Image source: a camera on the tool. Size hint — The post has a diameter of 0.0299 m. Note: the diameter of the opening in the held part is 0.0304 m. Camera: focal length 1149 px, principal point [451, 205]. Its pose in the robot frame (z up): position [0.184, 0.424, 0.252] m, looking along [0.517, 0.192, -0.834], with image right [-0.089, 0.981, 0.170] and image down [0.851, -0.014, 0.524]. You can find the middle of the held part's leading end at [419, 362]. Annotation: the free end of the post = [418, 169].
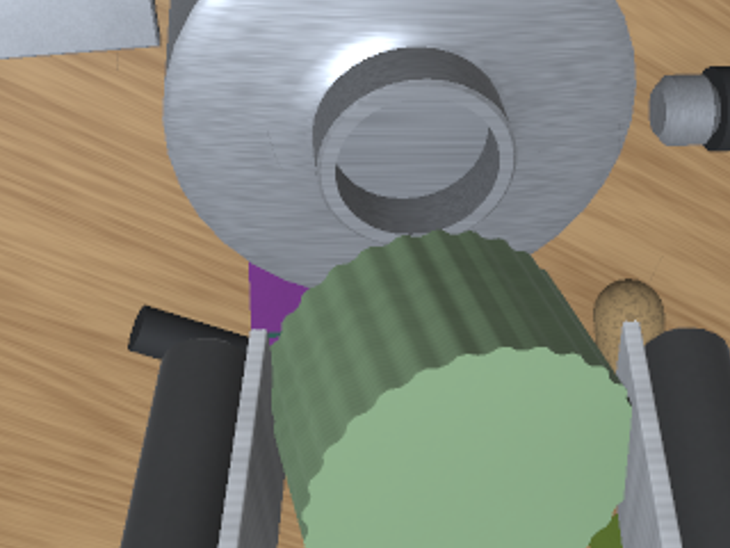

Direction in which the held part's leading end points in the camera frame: [-0.31, -0.51, 0.81]
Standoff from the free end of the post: 43 mm
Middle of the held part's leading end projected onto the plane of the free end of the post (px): [378, 153]
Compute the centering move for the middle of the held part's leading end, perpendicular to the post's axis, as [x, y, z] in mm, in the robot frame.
[2.8, 6.2, -0.2]
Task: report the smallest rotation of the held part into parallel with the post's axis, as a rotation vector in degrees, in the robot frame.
[8, 6, -1]
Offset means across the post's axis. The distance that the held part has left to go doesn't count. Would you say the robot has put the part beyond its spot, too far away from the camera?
No
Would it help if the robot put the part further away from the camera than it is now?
Yes
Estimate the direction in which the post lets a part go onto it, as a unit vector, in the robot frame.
[-0.09, 0.00, -1.00]
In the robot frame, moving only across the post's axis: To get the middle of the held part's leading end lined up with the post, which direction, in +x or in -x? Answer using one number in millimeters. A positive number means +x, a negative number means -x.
3
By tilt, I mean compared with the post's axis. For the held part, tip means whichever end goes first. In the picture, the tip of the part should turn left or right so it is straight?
right
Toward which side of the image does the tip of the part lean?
Left
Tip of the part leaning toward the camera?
No
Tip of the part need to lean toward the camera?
Yes
